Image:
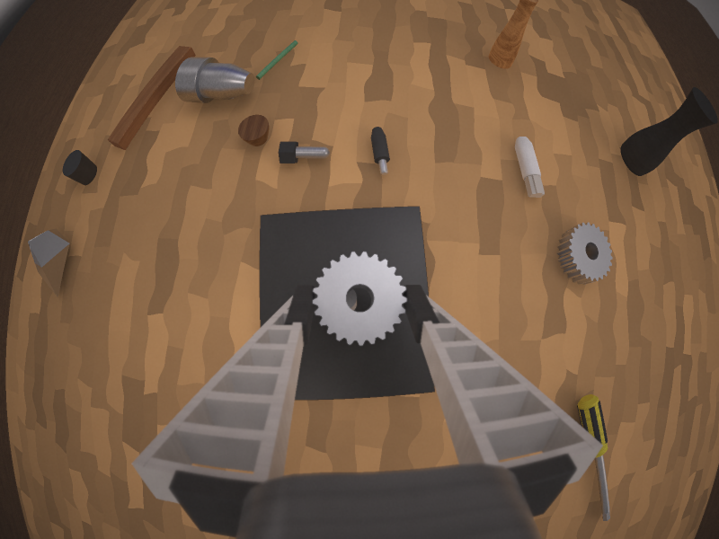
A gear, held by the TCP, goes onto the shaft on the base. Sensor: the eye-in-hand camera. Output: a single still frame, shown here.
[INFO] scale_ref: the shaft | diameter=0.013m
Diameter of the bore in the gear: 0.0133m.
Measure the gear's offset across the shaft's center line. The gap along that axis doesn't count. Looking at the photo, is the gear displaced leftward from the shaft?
No
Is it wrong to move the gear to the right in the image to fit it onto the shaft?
Yes
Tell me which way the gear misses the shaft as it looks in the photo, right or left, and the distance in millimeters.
Right, 7 millimeters
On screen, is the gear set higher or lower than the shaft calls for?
lower
